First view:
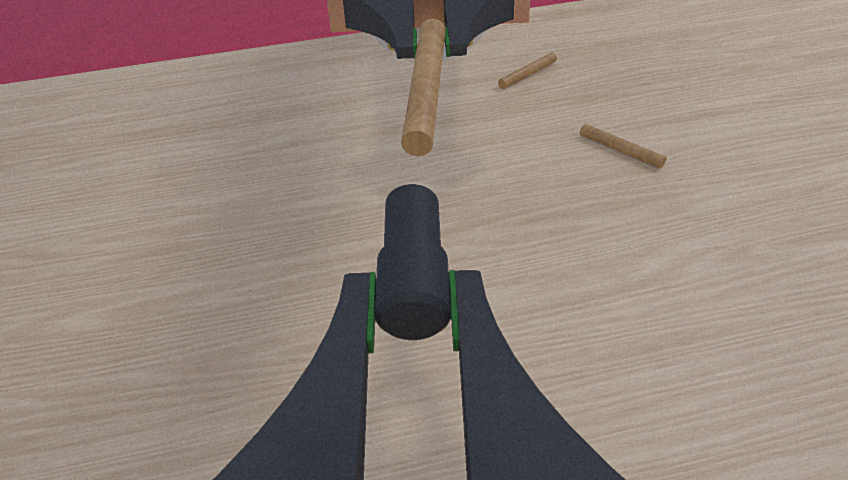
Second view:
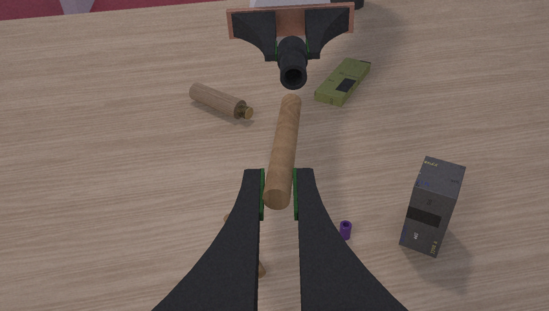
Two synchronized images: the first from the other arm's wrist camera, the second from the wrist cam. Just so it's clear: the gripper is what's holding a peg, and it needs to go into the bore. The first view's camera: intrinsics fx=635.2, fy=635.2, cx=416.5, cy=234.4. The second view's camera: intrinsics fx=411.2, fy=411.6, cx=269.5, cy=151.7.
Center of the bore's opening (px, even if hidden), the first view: (412, 204)
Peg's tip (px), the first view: (416, 143)
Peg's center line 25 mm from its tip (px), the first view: (423, 96)
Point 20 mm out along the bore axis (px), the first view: (411, 158)
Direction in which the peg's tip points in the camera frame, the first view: [-0.09, 0.72, -0.69]
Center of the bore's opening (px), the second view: (293, 77)
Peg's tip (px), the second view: (291, 102)
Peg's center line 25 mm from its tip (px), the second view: (286, 131)
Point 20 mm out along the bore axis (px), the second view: (294, 96)
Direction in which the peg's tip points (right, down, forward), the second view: [0.12, -0.58, 0.81]
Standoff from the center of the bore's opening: 26 mm
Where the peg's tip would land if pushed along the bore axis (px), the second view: (290, 77)
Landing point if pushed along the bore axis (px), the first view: (418, 203)
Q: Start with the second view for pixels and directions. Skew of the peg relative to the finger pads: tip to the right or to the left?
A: Right
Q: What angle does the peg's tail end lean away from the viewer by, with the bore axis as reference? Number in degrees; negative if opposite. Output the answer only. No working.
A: -1
